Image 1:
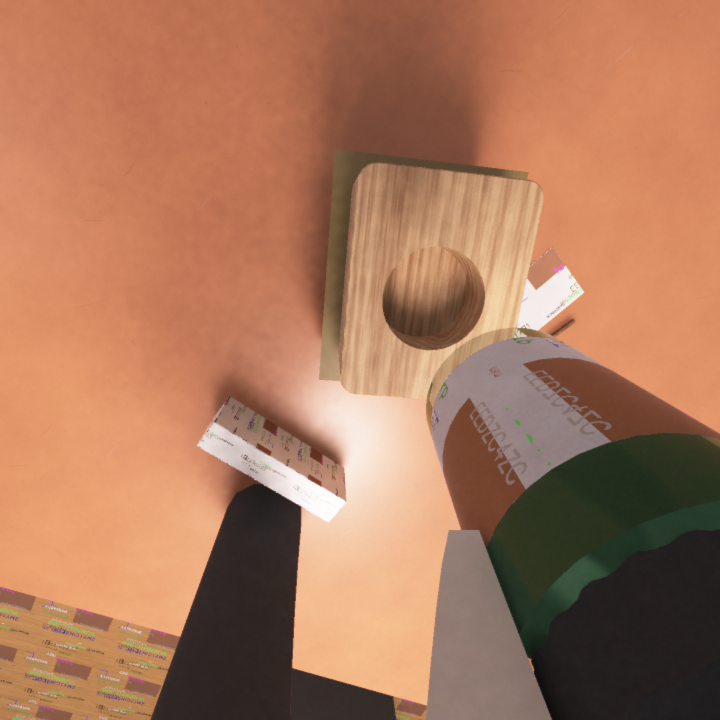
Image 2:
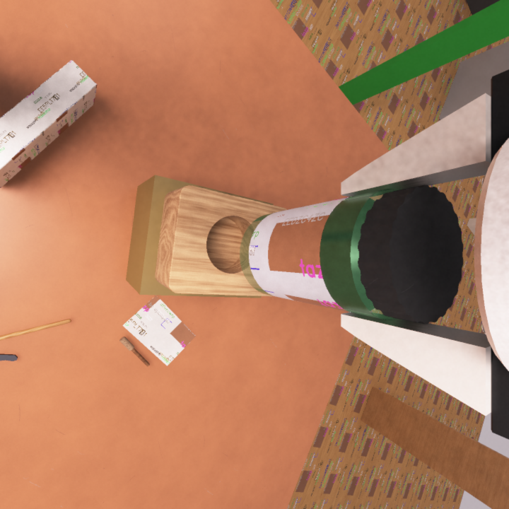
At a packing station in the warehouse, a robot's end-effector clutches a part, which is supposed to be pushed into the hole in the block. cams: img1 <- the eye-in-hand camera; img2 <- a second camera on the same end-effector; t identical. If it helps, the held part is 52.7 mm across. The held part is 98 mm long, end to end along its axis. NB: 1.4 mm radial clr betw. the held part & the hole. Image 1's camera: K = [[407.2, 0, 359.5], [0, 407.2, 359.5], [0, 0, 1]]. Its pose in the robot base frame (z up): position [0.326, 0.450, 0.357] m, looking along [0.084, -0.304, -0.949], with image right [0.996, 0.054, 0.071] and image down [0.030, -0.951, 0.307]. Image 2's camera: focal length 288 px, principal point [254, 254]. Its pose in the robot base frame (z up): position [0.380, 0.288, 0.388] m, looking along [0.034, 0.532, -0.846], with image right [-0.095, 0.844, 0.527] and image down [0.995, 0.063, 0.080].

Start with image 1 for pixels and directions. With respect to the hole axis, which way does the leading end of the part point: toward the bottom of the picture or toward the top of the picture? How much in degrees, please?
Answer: 0°
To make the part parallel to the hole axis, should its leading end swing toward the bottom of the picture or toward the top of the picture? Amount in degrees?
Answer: 0°
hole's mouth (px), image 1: [433, 300]
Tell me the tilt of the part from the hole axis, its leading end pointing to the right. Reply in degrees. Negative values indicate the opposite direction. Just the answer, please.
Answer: 5
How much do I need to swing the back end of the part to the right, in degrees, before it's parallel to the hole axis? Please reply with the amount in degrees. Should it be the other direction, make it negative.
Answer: 5
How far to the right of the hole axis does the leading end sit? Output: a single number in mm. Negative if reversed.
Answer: 2
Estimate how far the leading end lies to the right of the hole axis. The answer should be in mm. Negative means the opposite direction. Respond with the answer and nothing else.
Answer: 2
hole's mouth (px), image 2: [233, 244]
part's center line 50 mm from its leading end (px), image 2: [331, 254]
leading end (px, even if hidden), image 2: [273, 254]
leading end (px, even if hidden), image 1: [504, 403]
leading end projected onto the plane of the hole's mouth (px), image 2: [215, 246]
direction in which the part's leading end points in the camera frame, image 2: [-0.52, 0.00, 0.85]
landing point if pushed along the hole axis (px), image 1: [435, 334]
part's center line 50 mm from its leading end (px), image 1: [580, 499]
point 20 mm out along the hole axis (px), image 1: [443, 307]
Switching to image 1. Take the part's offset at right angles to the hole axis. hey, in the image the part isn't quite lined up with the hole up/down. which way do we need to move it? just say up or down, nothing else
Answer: up
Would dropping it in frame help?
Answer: No
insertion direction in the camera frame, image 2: [-0.53, -0.08, 0.85]
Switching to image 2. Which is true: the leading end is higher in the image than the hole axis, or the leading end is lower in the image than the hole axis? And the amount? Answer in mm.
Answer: lower, 4 mm
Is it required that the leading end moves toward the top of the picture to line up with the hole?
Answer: yes
